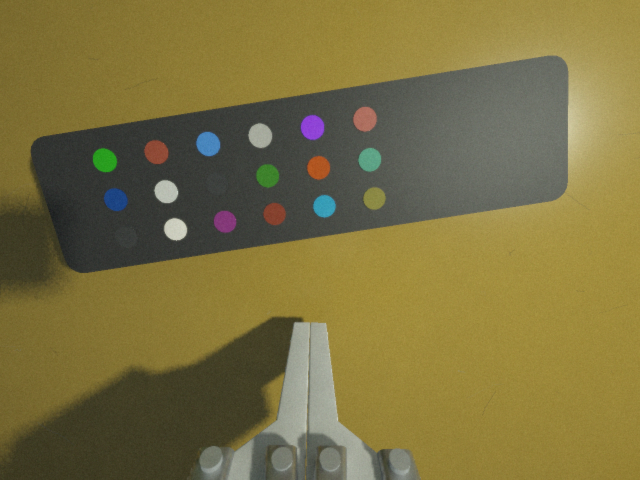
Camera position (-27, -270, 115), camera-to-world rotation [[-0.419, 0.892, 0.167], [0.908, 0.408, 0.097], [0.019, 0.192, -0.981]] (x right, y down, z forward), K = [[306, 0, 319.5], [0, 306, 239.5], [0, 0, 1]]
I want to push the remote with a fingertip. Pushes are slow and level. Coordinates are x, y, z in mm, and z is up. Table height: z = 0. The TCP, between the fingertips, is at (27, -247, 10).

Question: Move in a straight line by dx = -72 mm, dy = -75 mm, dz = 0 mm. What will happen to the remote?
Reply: It slides, and turns clockwise by about 45° (seen from above).

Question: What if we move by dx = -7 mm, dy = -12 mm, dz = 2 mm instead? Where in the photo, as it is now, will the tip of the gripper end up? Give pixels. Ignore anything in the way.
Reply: (287, 314)

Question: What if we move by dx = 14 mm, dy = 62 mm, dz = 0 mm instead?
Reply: (435, 429)
